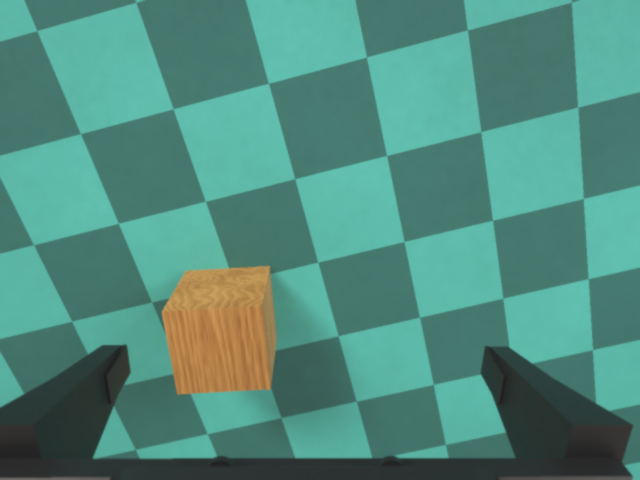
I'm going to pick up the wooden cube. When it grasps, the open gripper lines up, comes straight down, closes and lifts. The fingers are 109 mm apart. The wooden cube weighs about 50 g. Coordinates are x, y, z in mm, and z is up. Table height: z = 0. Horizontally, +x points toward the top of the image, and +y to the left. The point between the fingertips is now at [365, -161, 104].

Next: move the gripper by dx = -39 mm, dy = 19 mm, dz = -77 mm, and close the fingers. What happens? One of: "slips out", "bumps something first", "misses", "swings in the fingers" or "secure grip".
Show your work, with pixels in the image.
Open fingertips: [156, 335] and [381, 336]
Their height above the table: 27 mm
Way in: clear.
The fingers overlap it by 17 mm from their tips.
Width at the pads: 43 mm
Once gripped, the pads press on it head-on.
Weight: about 50 g
Center of mass: [226, 326], 2 mm horizontally from the middle of where it's gripped
The pads can hold that.
Answer: secure grip

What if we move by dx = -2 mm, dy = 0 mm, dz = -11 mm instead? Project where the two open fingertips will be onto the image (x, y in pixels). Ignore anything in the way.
[141, 343] and [470, 345]

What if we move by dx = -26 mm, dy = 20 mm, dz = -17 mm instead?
[100, 392] and [404, 392]

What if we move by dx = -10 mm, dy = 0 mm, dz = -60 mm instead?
[181, 296] and [433, 298]

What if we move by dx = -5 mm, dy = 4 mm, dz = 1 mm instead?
[117, 374] and [468, 375]

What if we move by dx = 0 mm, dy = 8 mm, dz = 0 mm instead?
[104, 358] and [458, 360]

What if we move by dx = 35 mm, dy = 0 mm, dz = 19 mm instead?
[82, 280] and [524, 283]

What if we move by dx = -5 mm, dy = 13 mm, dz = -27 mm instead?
[119, 326] and [420, 328]

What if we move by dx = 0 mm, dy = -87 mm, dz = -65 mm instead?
[381, 269] and [628, 271]
